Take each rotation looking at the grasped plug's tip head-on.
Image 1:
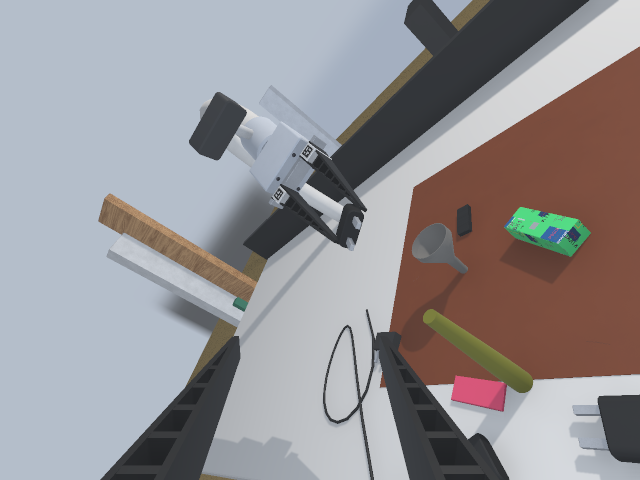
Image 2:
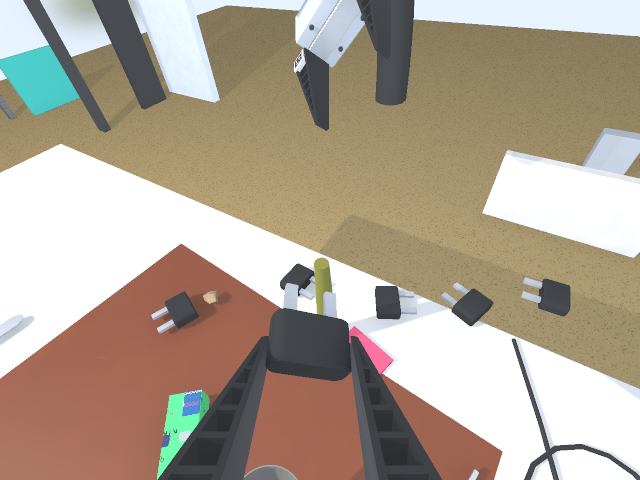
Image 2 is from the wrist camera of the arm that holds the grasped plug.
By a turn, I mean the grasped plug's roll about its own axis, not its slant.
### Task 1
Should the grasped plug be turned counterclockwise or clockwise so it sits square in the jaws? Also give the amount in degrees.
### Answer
22 deg clockwise
